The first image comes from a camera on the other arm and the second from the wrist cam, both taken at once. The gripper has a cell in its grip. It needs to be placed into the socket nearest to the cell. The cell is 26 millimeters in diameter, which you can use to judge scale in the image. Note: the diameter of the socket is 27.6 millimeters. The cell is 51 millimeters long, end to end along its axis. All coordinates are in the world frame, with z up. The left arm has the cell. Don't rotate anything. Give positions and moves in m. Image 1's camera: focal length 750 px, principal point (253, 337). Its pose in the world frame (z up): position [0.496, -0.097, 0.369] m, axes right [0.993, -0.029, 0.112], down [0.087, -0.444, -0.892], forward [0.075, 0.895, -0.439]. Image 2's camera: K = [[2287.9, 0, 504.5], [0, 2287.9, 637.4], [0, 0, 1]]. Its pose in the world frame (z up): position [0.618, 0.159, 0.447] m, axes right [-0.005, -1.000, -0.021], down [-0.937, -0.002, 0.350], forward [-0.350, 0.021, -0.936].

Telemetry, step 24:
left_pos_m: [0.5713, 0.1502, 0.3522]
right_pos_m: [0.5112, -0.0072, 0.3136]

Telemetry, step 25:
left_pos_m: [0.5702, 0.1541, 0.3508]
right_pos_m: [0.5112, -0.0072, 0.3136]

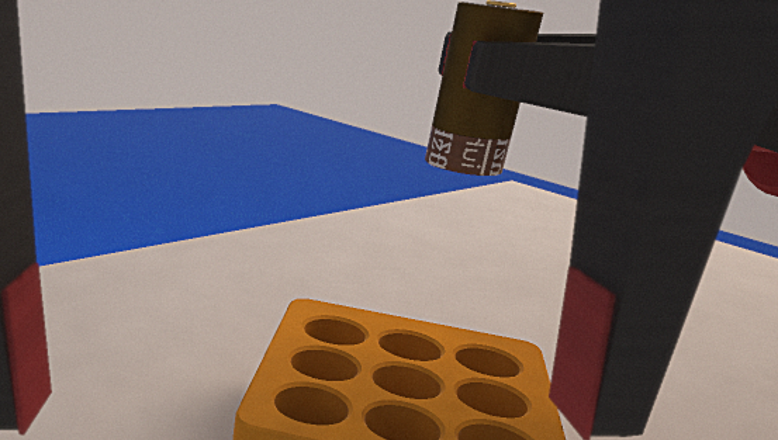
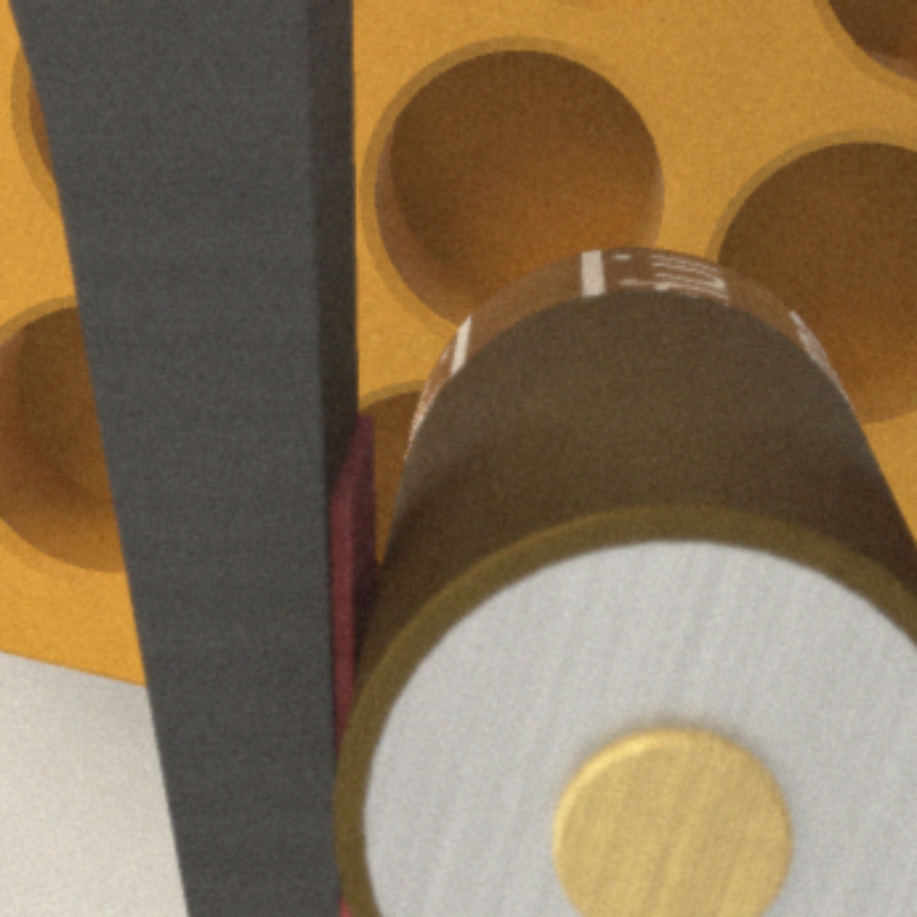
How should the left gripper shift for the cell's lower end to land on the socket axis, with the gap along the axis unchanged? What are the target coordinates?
[0.5707, 0.1619, 0.3508]

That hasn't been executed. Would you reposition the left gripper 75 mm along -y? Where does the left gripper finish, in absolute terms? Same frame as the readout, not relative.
[0.5702, 0.0791, 0.3508]

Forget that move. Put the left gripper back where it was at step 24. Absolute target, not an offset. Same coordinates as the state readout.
[0.5713, 0.1502, 0.3522]
